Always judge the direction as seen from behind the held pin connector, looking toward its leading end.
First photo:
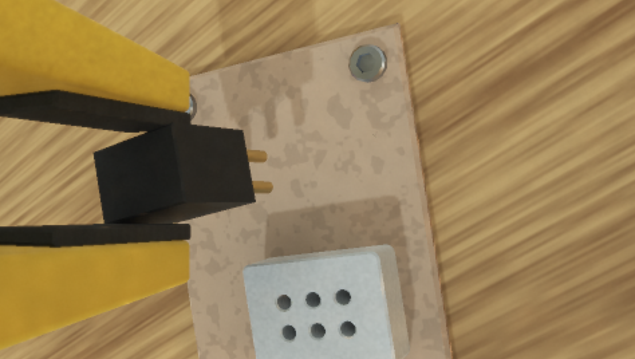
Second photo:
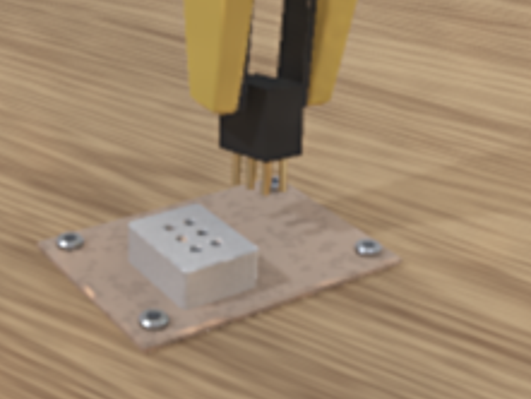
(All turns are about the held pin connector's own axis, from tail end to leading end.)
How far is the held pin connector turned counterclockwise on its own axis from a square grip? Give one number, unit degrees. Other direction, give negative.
+12
